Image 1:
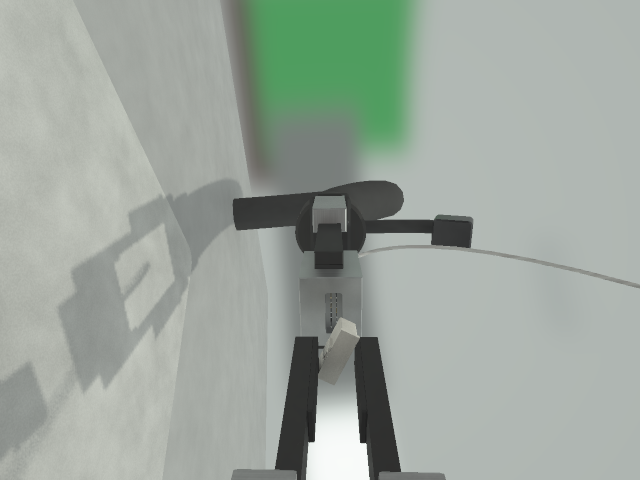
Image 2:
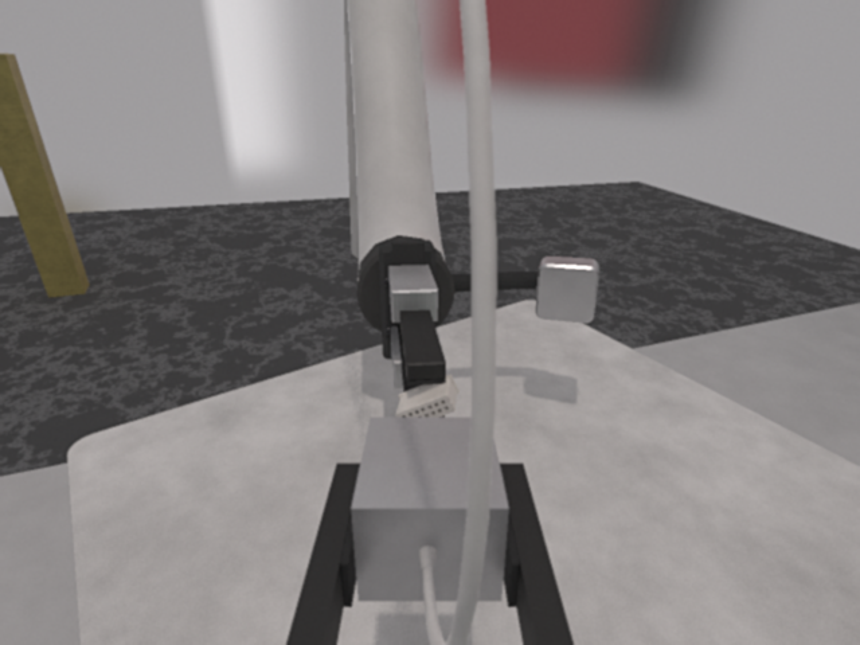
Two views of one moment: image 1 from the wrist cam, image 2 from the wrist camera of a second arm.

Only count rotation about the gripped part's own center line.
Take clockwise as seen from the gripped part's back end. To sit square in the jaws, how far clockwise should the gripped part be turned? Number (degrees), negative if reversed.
-26

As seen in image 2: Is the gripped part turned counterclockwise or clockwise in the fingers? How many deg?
26° counterclockwise

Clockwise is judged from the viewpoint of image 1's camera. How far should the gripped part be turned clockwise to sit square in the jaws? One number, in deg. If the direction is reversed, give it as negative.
-26
